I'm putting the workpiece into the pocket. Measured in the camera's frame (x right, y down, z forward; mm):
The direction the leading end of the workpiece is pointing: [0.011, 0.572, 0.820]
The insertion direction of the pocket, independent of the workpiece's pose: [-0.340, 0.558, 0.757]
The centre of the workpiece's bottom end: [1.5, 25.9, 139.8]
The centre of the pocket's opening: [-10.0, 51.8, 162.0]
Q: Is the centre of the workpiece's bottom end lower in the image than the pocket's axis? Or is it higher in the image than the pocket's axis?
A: higher

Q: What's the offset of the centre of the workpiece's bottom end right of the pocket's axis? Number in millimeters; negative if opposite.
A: 0

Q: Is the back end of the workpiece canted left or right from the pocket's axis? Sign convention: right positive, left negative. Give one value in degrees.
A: -20.5
